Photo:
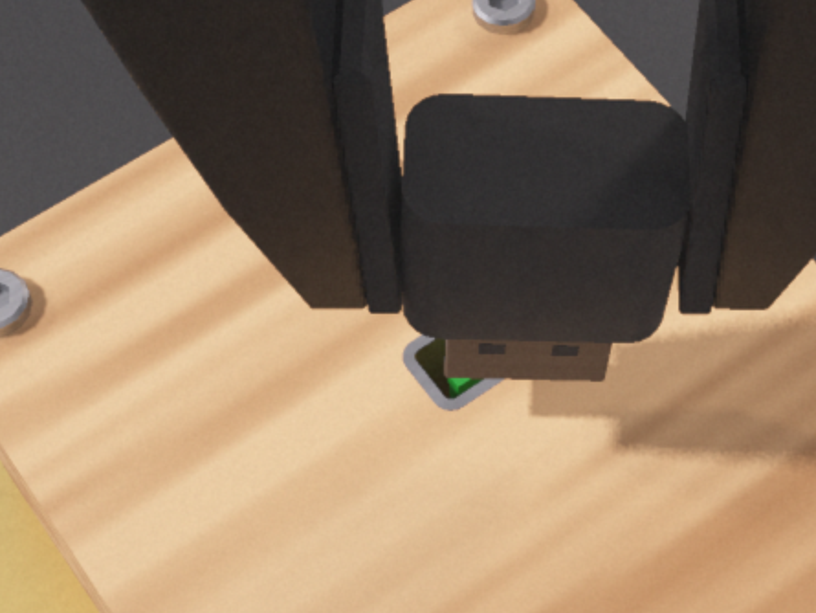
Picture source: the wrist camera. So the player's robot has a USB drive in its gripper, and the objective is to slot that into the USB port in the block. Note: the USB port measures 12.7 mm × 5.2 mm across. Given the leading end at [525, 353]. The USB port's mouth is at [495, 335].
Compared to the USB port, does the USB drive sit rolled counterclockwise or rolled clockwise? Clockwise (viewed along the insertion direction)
clockwise

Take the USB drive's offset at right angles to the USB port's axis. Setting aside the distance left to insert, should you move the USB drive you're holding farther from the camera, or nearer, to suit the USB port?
Farther

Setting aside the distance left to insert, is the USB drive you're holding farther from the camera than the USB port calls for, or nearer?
Nearer

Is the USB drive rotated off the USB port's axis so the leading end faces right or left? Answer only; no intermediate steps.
left

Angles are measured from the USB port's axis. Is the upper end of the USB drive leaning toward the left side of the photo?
No

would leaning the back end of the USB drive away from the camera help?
yes

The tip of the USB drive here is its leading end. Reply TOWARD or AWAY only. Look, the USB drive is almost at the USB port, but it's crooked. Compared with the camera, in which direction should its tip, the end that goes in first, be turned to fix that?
TOWARD

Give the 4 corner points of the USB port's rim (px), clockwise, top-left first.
[411, 354], [540, 271], [578, 317], [449, 402]

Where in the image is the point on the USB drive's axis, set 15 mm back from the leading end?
[535, 263]

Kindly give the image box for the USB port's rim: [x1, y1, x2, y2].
[411, 271, 578, 402]

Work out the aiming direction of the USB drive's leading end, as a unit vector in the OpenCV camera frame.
[-0.08, 0.46, 0.88]

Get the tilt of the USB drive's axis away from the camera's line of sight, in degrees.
24

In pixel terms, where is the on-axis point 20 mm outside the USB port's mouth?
[491, 206]

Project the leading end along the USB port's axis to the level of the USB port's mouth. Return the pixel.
[525, 392]

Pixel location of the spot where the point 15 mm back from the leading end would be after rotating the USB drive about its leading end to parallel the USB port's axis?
[525, 255]

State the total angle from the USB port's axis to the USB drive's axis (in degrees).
4
